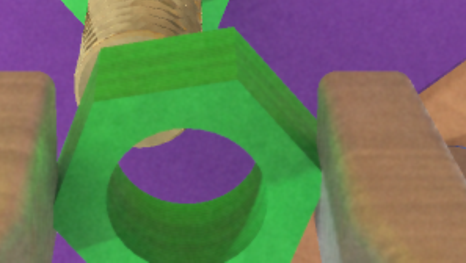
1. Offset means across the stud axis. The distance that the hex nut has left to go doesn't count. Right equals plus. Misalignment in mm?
4.3 mm
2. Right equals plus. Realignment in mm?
-4.3 mm
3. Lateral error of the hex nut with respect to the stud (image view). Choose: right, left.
Right
